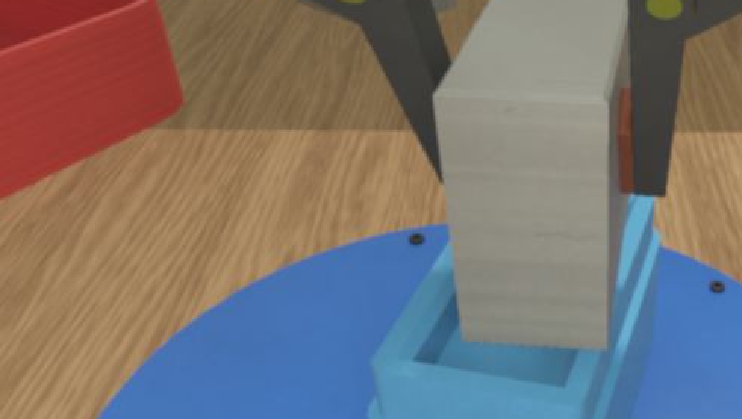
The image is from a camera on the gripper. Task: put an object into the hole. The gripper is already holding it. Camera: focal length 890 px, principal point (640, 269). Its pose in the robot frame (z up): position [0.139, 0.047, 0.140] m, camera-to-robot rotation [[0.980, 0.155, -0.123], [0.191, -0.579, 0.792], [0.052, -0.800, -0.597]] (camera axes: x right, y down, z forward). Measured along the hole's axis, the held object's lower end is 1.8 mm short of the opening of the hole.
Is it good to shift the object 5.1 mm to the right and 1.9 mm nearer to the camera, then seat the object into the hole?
Not yet. That move goes the wrong way. Turn the object 7° clockwise, as seen from its tail end. Move the object 5.1 mm to the left and 1.9 mm nearer to the camera. Then push it straight in.
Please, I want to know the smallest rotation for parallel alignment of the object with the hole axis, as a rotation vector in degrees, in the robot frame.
[0, 1, 0]
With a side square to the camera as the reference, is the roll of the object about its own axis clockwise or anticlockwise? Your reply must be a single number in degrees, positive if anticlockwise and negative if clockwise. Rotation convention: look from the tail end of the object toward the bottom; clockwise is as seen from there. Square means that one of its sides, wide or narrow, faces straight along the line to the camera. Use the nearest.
-9
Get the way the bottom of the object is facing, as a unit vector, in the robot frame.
[0.03, 0.00, -1.00]
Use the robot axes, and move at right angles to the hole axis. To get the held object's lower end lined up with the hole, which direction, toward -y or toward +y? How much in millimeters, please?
3.2 mm -y
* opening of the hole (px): (532, 266)
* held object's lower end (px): (558, 253)
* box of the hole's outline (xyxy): [411, 182, 627, 377]
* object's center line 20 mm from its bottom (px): (555, 165)
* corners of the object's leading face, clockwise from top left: (524, 178), (628, 184), (602, 350), (469, 342)
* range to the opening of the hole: 17.7 cm
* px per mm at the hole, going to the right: 5.1
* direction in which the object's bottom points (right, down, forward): [-0.03, 0.81, 0.59]
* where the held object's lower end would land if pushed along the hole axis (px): (558, 260)
